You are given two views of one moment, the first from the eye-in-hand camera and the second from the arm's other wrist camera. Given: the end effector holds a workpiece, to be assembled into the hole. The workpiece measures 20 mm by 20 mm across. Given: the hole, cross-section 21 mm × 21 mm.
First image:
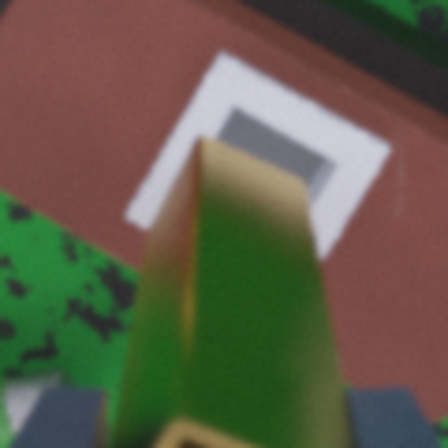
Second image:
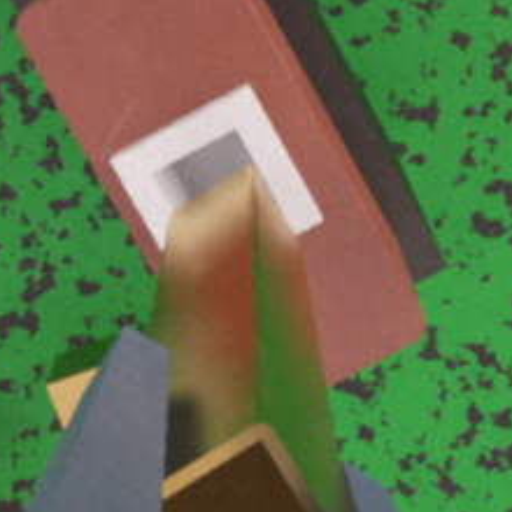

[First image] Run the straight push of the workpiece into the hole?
Not yet. Tilt the workpiece's back end 3° left and 5° up in the image, pivoting on its tip. Twist it 3° clockwise, as seen from its back end. Move the workpiece 4.2 mm right and 0.6 mm up in the image. Then slide it straight in.
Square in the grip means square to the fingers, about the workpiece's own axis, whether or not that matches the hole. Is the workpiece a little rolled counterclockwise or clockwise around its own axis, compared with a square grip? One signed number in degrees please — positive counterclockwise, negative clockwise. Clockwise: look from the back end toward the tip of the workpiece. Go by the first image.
-26
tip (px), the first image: (227, 210)
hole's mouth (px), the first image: (256, 184)
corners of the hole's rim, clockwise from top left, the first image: (234, 104), (339, 163), (278, 262), (174, 205)
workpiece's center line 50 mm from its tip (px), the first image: (226, 338)
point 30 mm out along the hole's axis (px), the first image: (249, 230)
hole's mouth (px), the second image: (216, 191)
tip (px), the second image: (235, 231)
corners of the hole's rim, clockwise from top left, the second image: (150, 173), (236, 128), (282, 210), (197, 255)
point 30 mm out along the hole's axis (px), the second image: (214, 257)
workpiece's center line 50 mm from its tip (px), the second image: (235, 346)
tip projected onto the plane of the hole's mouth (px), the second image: (234, 199)
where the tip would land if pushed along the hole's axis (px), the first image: (232, 188)
